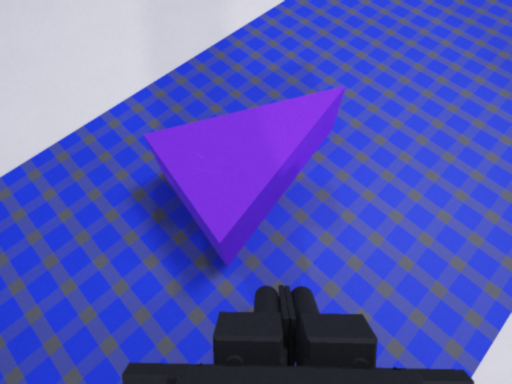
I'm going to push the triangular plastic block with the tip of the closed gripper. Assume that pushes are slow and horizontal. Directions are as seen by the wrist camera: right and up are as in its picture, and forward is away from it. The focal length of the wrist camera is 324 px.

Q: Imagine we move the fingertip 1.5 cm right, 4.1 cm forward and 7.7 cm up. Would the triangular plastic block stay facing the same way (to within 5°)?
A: No

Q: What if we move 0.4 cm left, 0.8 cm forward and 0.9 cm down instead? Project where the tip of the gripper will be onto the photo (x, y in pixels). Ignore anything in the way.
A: (274, 321)
